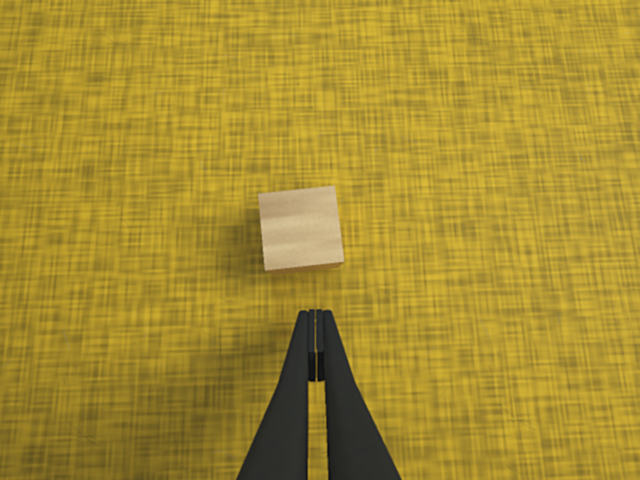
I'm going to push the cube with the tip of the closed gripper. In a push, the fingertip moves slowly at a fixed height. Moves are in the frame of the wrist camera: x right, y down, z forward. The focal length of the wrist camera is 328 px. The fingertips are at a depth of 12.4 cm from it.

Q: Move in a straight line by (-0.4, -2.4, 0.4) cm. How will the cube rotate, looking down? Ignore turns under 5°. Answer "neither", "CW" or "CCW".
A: neither
